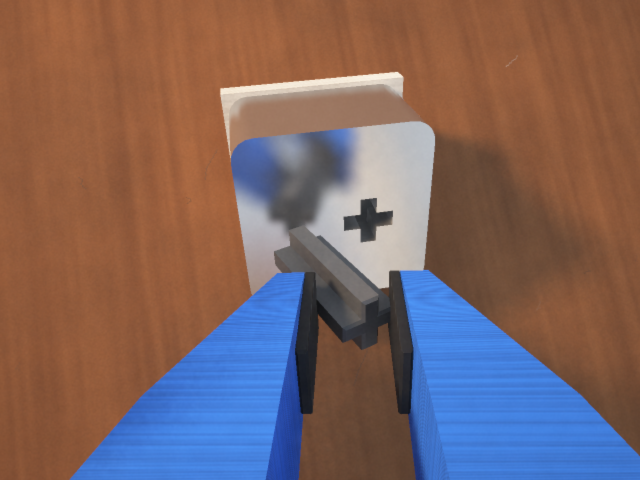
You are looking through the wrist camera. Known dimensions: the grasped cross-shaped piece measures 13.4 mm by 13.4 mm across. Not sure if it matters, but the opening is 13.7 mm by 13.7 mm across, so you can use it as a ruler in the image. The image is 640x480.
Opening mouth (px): (368, 220)
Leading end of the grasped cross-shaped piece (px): (297, 248)
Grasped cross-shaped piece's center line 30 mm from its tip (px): (361, 315)
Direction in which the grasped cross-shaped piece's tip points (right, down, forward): [-0.49, -0.46, 0.74]
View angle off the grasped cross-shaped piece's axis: 41°
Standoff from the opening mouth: 7.9 mm
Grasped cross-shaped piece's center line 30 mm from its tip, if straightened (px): (315, 329)
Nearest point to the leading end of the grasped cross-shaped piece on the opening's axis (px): (375, 236)
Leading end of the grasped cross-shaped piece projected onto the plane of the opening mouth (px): (293, 232)

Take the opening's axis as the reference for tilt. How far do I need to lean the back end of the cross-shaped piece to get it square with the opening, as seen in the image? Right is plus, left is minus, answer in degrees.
-20°

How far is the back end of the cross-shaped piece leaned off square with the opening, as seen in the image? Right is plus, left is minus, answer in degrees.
20°
